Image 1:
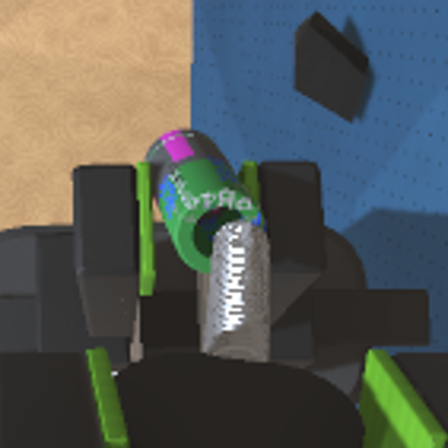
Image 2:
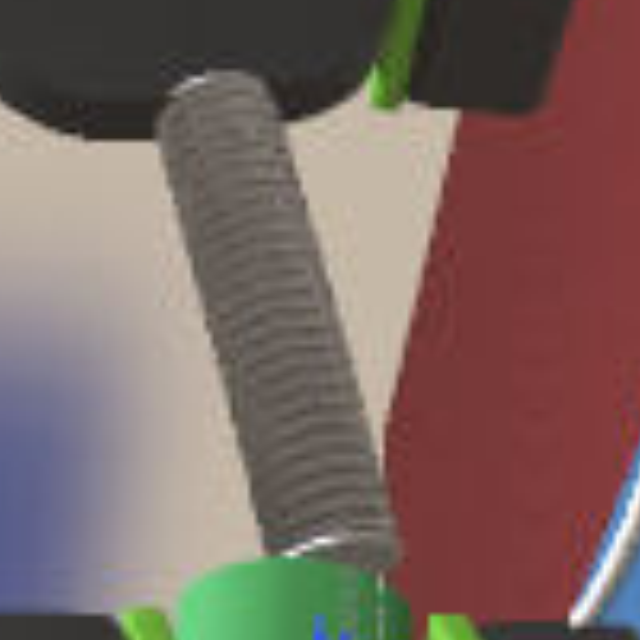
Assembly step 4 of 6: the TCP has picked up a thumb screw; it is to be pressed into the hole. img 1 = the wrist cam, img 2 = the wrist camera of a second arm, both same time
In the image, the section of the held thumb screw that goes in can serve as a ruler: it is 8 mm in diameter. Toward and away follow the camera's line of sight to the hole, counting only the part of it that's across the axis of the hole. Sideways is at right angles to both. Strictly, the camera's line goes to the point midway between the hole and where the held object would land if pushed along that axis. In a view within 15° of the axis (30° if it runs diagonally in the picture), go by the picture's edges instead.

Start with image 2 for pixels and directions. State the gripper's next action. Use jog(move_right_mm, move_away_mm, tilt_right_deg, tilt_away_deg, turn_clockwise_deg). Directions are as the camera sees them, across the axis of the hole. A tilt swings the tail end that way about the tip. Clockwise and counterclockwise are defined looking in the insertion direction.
jog(-2.4, 0.1, 14, 6, 0)
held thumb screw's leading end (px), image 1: [241, 244]
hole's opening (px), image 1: [221, 233]
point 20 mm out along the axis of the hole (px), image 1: [258, 301]
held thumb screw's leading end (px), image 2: [338, 568]
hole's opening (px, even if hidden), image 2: [294, 609]
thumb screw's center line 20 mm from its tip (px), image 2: [257, 264]
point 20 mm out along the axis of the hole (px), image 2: [300, 310]
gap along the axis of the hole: 2.6 mm
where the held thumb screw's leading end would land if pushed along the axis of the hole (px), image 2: [337, 610]
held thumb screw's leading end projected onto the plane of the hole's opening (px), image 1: [236, 236]

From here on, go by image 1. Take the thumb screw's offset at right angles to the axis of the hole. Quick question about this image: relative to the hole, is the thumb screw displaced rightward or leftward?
It's displaced rightward.

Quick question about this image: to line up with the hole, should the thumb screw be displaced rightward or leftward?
It should be displaced leftward.
